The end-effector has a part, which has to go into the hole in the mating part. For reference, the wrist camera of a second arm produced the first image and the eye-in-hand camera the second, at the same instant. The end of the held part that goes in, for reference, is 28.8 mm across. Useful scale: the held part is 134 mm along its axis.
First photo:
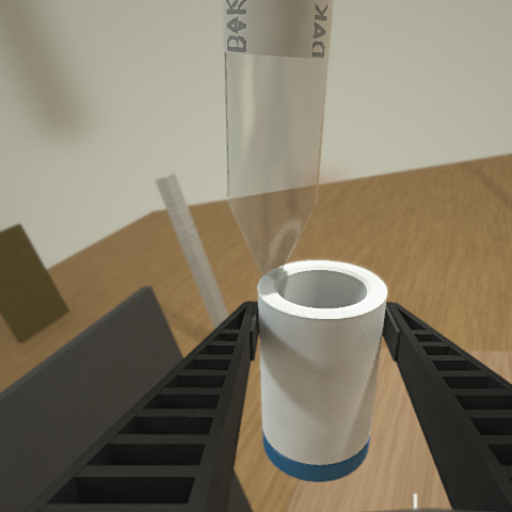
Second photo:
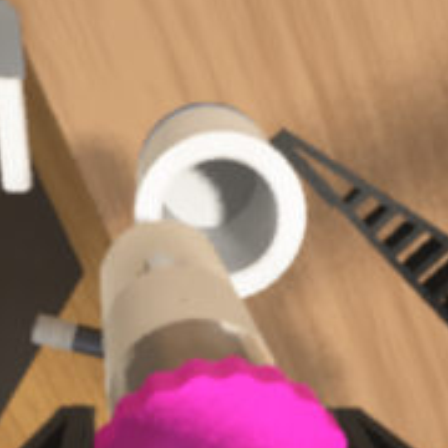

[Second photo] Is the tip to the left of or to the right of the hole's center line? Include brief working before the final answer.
Tip at [154, 253], hole at [220, 219]
Gap along the axis ≈ 2.1 mm
Pushed straight in, it lands at [154, 251]
Its miss has a component of 65.6 px to the left
Scale that way ≈ 3.88 px/mm
Offset = 65.6 / 3.88 = 16.9 mm
=> left
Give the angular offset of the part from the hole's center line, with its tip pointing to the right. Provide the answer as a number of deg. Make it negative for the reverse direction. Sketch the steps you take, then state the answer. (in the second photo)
Tip at [154, 253]
50 mm back along its center line: [170, 311]
If it were straight, that would be at [156, 312]
The difference has a component of 14.5 px to the right
At about 4.76 px/mm, that's 14.5 / 4.76 = 3.0 mm
Its rear end leans asin(3.0 / 50) = 3° that way, so its tip points to the left
=> -3
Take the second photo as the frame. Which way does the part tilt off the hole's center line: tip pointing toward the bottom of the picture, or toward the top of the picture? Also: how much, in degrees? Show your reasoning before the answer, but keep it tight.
Tip at [154, 253]
50 mm back along its center line: [170, 311]
If it were straight, that would be at [156, 312]
The difference has a component of 0.4 px toward the top of the picture
At about 4.55 px/mm, that's 0.4 / 4.55 = 0.1 mm
Its rear end leans asin(0.1 / 50) = 0° that way
=> 0 degrees
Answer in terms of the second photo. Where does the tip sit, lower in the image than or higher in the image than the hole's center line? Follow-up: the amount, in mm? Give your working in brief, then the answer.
Tip at [154, 253], hole at [220, 219]
Gap along the axis ≈ 2.1 mm
Pushed straight in, it lands at [154, 251]
Its miss has a component of 31.8 px toward the bottom of the picture
Scale that way ≈ 3.82 px/mm
Offset = 31.8 / 3.82 = 8.3 mm
=> lower, 8.3 mm
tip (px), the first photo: [270, 271]
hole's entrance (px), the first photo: [322, 285]
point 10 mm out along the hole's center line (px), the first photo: [323, 257]
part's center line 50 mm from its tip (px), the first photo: [274, 119]
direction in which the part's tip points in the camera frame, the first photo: [-0.06, 0.87, 0.48]
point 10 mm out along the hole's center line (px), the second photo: [223, 228]
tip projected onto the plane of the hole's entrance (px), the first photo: [270, 277]
